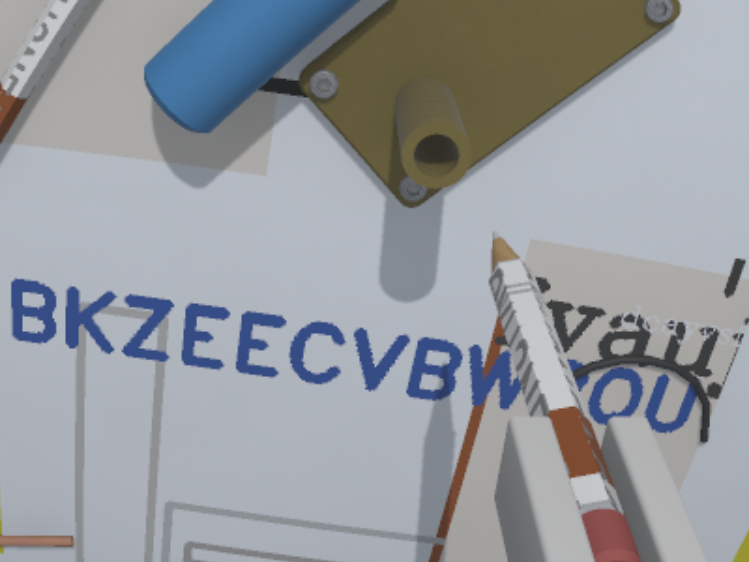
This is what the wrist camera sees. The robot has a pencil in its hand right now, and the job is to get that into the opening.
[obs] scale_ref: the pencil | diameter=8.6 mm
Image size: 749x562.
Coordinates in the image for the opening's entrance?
x=436, y=155
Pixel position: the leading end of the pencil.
x=494, y=232
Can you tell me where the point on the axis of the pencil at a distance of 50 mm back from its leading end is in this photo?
x=544, y=373
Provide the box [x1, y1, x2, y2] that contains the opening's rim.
[413, 134, 459, 177]
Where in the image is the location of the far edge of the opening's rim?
x=442, y=176
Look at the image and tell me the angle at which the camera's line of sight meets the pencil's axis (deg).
29 degrees
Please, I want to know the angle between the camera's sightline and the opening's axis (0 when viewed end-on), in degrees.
19 degrees
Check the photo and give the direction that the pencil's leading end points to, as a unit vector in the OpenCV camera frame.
[-0.01, -0.57, 0.82]
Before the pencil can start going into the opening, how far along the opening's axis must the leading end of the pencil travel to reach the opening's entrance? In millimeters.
11.2 mm
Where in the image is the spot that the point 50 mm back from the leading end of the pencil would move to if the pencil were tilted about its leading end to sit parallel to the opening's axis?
x=533, y=358
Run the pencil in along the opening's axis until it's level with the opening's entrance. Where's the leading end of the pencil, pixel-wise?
x=488, y=211
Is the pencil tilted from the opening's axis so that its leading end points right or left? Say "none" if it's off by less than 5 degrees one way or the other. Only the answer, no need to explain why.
none
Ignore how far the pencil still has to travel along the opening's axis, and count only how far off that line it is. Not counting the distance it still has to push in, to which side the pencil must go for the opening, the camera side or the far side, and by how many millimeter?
To the camera side, 15.3 mm.
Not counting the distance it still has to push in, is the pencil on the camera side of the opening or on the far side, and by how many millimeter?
On the far side, 15.3 mm.
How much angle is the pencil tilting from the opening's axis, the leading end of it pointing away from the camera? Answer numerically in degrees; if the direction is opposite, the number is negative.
-4
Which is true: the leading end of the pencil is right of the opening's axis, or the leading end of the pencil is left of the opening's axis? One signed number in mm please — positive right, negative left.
7.2
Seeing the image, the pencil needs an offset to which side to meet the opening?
The left
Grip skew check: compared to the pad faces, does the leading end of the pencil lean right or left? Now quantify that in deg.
0 degrees
